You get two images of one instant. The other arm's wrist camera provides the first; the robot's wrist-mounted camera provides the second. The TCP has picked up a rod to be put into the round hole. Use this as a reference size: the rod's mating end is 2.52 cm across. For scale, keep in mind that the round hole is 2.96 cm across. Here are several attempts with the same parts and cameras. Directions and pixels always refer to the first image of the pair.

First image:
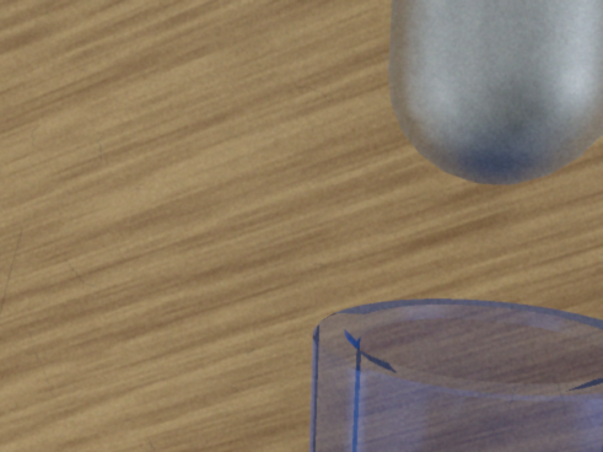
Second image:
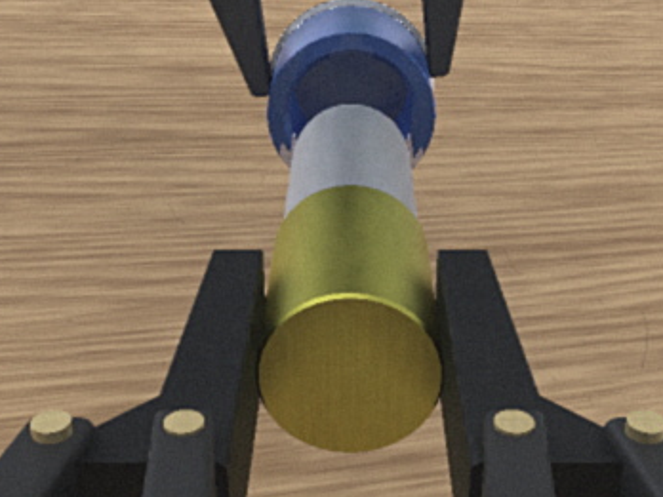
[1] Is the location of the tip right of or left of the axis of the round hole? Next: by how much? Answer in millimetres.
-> 0.0 mm
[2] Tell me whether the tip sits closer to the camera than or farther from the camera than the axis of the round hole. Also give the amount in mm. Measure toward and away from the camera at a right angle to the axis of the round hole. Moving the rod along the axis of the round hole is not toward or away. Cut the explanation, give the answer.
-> 0.0 mm
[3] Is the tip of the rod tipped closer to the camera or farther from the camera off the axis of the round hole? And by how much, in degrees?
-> 0.0 degrees
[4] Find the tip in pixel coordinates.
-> (495, 182)

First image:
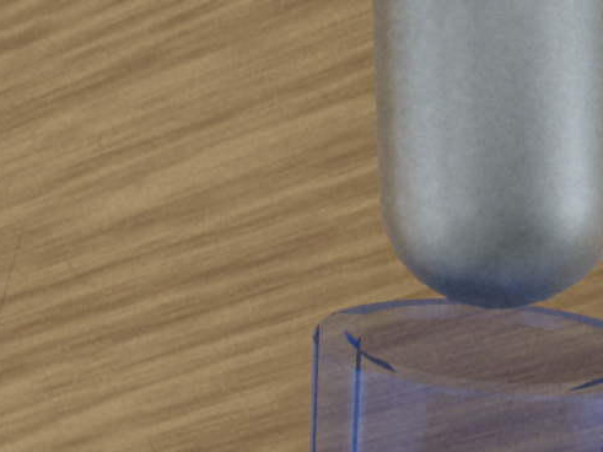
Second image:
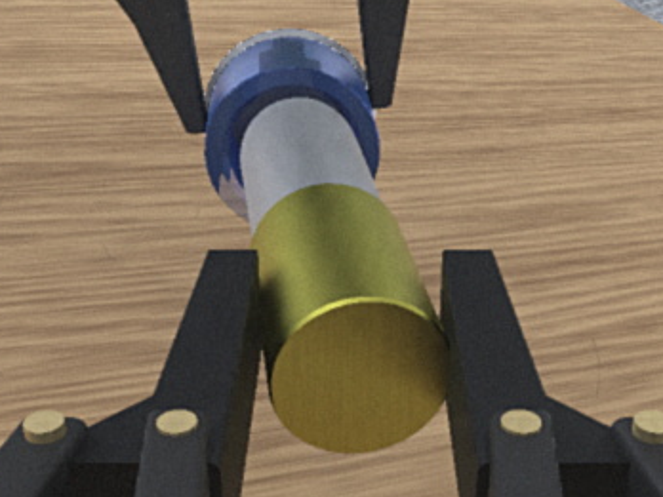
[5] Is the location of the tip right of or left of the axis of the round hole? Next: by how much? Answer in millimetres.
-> 1.4 mm right
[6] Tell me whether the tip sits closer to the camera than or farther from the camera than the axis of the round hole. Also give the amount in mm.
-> 6.0 mm closer
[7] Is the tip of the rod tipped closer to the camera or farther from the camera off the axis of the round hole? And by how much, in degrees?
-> 0.6 degrees closer
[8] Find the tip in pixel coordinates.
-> (498, 304)
